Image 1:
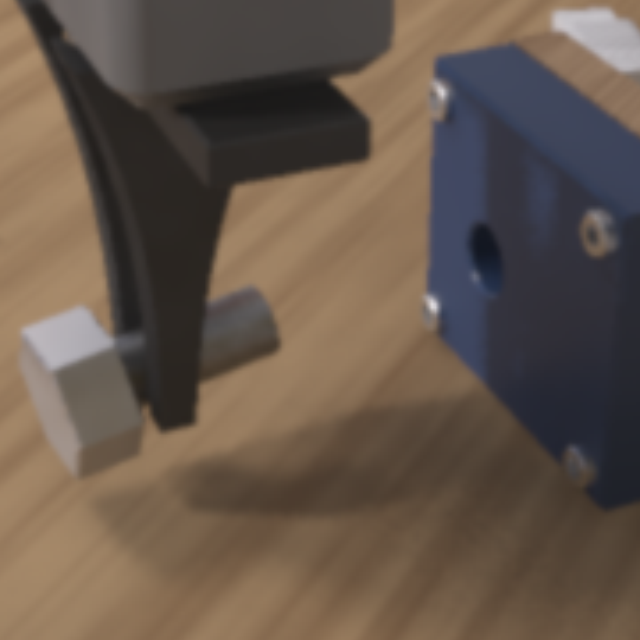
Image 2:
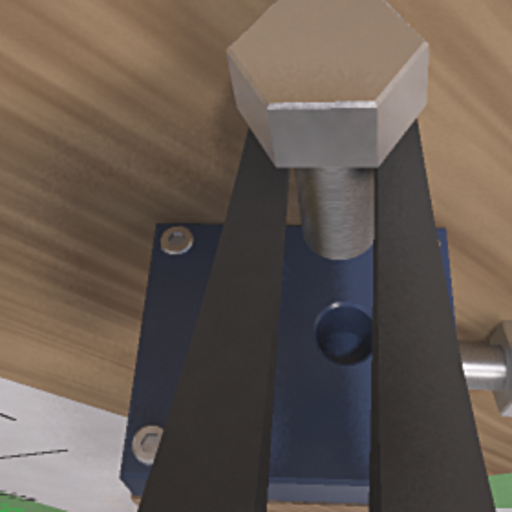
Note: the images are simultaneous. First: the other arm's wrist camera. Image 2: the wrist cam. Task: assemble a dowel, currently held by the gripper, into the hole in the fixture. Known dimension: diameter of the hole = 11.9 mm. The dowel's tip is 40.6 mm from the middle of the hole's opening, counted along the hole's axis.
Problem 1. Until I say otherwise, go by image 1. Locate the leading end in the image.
(263, 319)

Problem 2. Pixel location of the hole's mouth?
(484, 259)

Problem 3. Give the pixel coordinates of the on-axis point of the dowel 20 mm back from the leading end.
(147, 366)

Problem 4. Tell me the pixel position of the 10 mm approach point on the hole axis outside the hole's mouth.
(430, 271)

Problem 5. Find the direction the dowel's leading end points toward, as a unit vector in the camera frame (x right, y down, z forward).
[0.87, -0.36, 0.34]

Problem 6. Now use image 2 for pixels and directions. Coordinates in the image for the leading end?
(339, 228)

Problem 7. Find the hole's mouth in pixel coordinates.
(346, 333)

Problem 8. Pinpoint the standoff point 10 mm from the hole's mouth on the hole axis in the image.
(348, 312)

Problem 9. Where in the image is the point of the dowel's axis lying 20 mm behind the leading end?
(332, 138)

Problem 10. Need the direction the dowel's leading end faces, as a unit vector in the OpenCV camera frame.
[0.11, 0.69, 0.72]

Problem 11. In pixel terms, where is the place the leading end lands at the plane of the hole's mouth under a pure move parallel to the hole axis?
(333, 330)

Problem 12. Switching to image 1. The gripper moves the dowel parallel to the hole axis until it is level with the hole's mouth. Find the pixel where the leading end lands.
(491, 268)

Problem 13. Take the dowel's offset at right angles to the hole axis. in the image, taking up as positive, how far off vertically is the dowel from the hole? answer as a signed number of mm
-2 mm

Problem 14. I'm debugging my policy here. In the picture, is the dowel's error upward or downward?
Downward

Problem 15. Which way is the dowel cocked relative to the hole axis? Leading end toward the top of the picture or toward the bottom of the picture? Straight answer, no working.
Up

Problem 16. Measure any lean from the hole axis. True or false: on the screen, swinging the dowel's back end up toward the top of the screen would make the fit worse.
False

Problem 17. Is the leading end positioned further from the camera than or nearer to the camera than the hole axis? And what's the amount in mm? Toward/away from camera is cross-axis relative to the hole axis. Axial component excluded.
2 mm nearer

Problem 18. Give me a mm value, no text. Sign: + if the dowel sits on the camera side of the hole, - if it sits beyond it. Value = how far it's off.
2
